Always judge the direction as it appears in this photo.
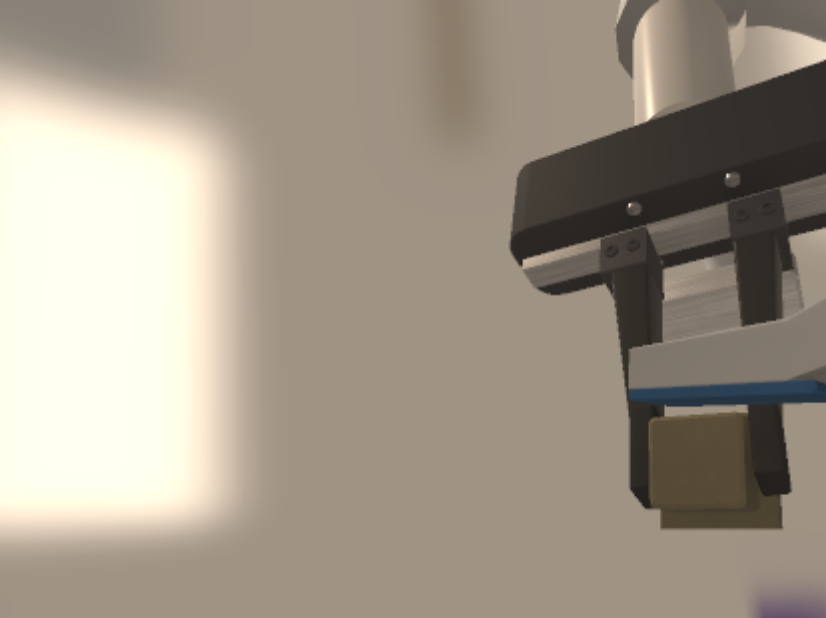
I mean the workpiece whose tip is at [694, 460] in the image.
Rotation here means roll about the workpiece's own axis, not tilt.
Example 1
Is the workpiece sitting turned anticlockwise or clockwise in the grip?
Clockwise
